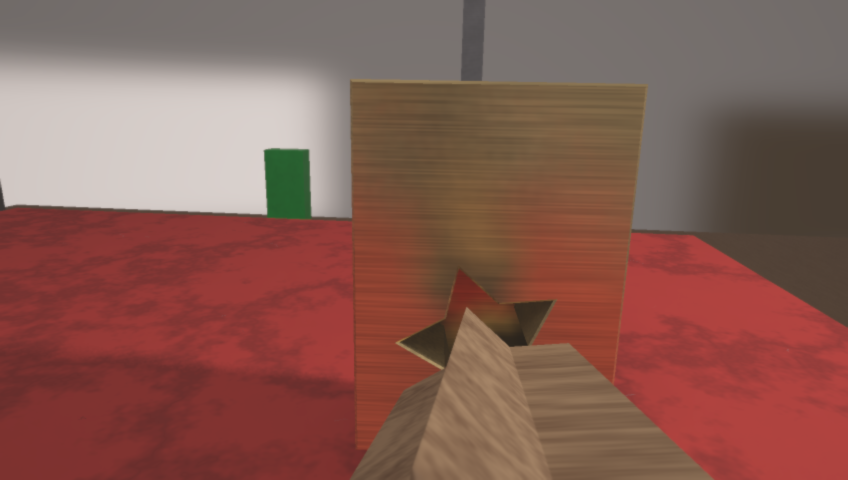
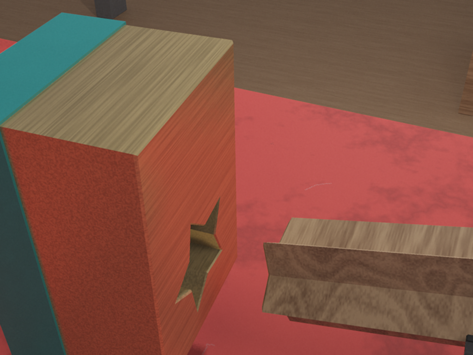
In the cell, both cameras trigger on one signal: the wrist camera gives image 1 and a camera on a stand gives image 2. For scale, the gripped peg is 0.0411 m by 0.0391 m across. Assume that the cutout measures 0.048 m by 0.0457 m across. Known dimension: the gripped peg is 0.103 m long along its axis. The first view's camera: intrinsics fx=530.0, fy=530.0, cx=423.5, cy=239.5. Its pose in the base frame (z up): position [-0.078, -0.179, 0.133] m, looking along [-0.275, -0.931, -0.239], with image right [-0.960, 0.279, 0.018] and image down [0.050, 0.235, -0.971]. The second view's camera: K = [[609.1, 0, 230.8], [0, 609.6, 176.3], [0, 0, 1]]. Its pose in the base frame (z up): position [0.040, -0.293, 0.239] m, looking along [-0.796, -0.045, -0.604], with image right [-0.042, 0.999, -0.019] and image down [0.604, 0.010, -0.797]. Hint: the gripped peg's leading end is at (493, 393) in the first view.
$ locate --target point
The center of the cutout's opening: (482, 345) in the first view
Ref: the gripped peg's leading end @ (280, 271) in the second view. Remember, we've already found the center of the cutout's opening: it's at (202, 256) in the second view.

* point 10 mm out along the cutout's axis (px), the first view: (484, 360)
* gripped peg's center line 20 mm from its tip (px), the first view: (495, 417)
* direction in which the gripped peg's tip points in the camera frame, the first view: [0.11, 0.04, 0.99]
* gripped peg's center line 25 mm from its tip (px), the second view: (342, 277)
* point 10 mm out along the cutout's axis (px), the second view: (225, 262)
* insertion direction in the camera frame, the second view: [-0.94, -0.20, 0.29]
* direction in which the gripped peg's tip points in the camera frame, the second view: [-0.86, -0.02, 0.50]
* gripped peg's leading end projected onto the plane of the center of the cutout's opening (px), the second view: (202, 251)
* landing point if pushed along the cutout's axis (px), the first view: (483, 335)

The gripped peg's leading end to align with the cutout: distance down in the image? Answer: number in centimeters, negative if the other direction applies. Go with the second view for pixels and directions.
0.23

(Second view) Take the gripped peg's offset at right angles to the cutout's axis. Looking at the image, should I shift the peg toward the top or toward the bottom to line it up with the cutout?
Shift it toward the bottom of the image.

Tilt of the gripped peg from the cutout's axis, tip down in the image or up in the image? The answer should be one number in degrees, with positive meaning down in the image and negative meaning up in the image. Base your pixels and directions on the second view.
7

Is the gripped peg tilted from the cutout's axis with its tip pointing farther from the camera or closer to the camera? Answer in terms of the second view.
farther

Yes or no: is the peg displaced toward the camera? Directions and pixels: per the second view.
Yes

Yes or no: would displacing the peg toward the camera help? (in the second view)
No

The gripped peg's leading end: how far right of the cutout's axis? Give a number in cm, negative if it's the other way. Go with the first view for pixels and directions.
0.08

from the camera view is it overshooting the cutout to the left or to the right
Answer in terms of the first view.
to the right
